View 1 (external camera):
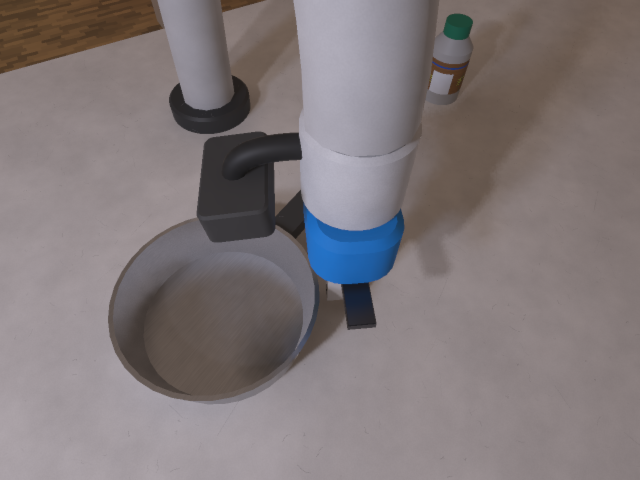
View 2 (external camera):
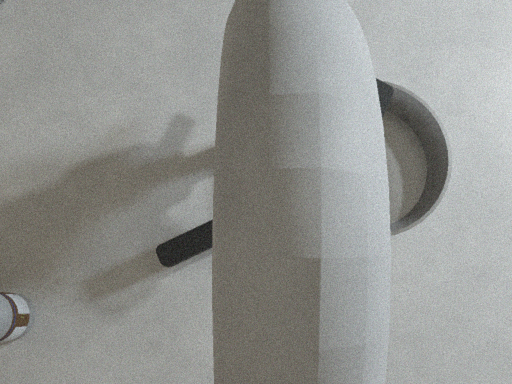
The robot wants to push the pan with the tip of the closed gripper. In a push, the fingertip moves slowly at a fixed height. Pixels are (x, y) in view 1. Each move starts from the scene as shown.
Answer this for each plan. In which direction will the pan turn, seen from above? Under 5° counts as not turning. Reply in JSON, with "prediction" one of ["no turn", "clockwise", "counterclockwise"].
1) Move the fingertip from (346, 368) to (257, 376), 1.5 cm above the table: {"prediction": "clockwise"}
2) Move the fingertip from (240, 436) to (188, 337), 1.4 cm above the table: {"prediction": "clockwise"}
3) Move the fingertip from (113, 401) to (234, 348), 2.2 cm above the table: {"prediction": "counterclockwise"}
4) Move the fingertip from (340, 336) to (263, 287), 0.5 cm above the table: {"prediction": "counterclockwise"}
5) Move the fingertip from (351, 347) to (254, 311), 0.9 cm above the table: {"prediction": "no turn"}
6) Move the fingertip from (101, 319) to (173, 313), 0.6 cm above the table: {"prediction": "no turn"}
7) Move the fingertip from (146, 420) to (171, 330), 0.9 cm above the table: {"prediction": "clockwise"}
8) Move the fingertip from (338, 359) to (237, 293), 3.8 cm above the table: {"prediction": "no turn"}
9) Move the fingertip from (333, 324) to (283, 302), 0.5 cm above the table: {"prediction": "counterclockwise"}
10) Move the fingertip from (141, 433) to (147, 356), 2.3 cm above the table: {"prediction": "clockwise"}
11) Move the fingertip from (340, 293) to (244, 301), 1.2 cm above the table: {"prediction": "no turn"}
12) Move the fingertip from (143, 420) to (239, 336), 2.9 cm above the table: {"prediction": "counterclockwise"}
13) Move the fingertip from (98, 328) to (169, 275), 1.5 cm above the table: {"prediction": "clockwise"}
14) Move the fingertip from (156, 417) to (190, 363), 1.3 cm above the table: {"prediction": "no turn"}
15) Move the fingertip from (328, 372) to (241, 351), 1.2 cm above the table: {"prediction": "clockwise"}
